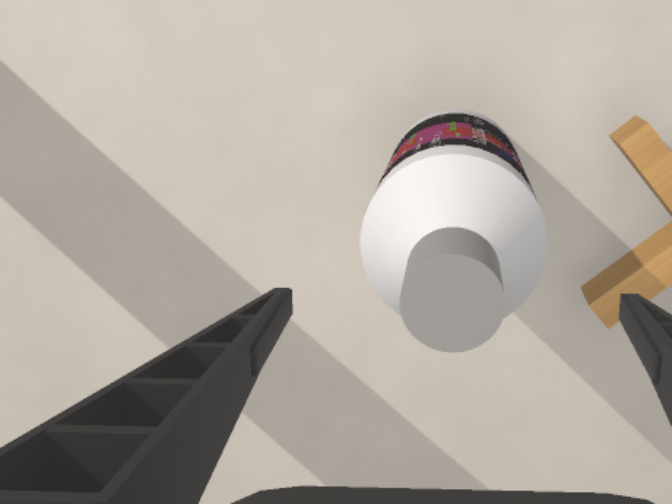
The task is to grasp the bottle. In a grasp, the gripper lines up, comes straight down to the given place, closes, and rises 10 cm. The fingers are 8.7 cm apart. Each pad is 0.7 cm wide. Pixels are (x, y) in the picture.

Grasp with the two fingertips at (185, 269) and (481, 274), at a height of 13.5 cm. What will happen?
A finger hits the bottle on the way in.
